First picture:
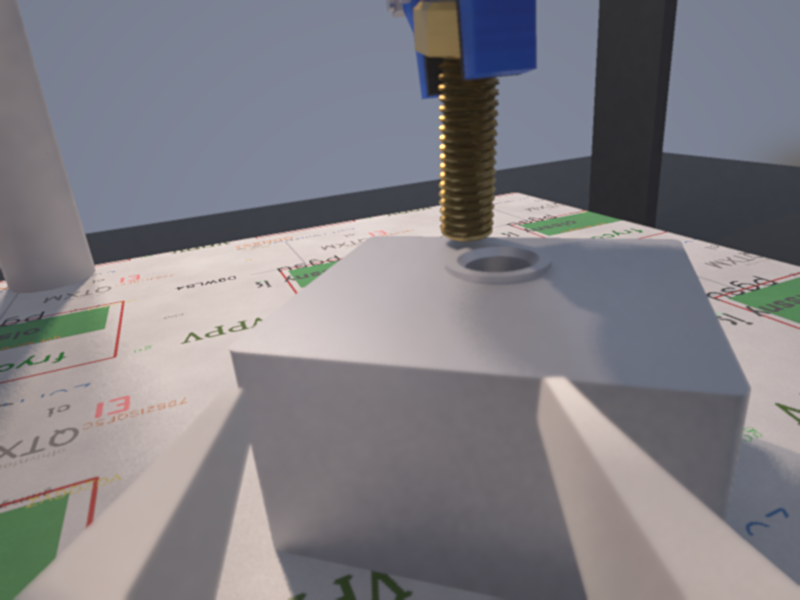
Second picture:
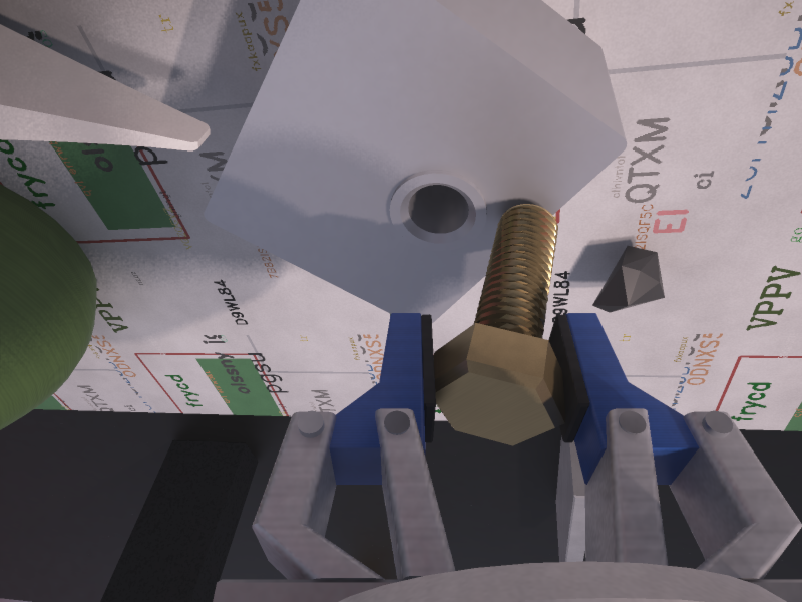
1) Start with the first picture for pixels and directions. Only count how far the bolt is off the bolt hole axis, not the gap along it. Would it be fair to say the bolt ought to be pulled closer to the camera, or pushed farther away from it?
pulled

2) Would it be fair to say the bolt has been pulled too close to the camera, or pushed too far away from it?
pushed

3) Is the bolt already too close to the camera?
No

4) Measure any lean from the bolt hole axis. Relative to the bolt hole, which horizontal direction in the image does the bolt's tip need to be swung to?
Right

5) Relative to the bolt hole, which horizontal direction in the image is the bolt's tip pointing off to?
Left

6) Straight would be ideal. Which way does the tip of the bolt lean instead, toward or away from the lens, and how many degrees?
Away from the lens, 8°

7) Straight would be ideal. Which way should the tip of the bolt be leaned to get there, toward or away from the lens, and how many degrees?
Toward the lens, 8°

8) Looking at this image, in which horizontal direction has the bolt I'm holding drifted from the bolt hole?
To the left.
